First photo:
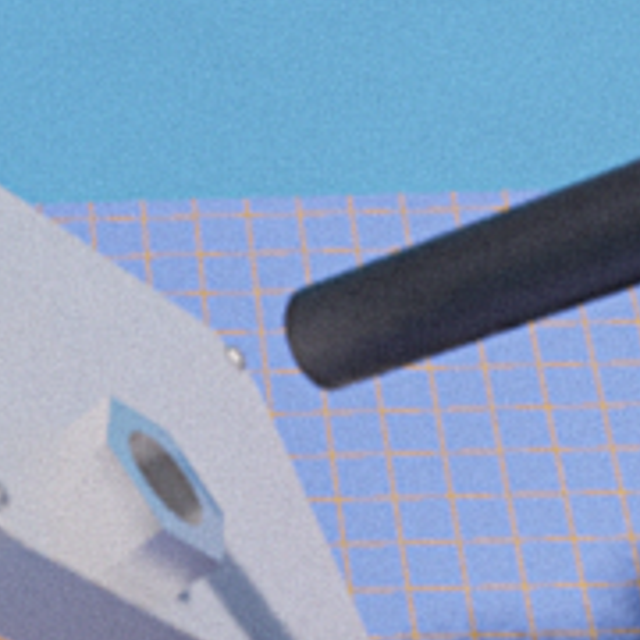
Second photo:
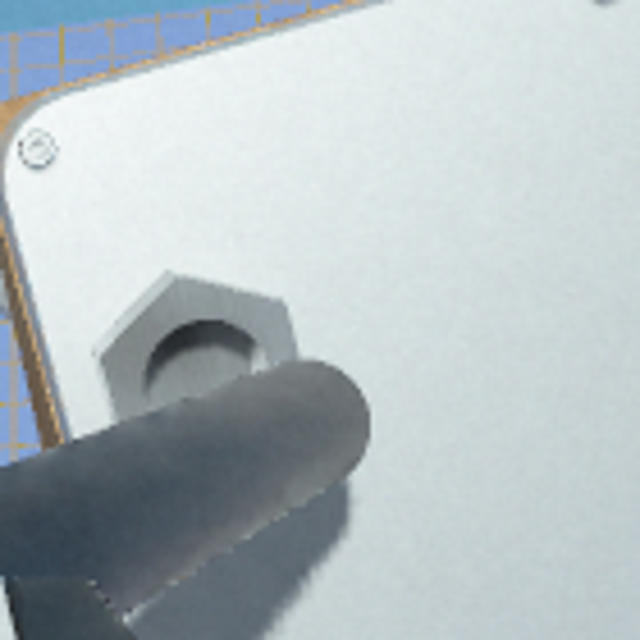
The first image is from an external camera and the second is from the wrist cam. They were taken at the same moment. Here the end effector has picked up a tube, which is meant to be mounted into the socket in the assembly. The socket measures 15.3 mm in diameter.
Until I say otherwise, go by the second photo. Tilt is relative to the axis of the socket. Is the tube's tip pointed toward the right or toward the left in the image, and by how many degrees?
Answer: Toward the right, 26°
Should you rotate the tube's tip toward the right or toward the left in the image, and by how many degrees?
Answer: Toward the left, 26°
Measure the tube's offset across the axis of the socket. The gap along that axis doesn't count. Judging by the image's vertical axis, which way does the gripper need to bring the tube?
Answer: Up
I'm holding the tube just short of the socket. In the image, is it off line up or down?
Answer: down
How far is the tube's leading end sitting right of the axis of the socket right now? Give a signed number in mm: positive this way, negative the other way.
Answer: 6.1
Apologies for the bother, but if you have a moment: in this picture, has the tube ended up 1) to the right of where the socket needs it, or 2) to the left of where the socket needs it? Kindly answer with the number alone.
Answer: 1
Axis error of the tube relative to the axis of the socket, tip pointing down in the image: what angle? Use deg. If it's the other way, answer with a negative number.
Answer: 2
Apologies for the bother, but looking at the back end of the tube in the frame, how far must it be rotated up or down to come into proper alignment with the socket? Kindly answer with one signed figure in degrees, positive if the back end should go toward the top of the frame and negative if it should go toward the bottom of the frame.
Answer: -2°
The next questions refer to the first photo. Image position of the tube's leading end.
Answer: x=320, y=338
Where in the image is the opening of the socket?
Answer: x=166, y=478
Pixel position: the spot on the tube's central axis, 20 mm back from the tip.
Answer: x=442, y=294
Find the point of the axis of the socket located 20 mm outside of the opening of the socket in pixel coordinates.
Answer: x=284, y=391
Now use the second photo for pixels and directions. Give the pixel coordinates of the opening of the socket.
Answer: x=206, y=382
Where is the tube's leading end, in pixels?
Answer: x=304, y=424
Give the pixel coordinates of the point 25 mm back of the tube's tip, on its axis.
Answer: x=245, y=453
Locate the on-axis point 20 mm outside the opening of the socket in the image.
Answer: x=237, y=406
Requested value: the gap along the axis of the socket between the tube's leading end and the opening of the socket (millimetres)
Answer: 26.6
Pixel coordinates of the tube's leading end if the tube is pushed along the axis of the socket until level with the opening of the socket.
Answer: x=256, y=389
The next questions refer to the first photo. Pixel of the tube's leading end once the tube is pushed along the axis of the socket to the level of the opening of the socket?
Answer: x=164, y=453
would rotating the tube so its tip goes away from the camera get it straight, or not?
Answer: no
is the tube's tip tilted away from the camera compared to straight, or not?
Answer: yes
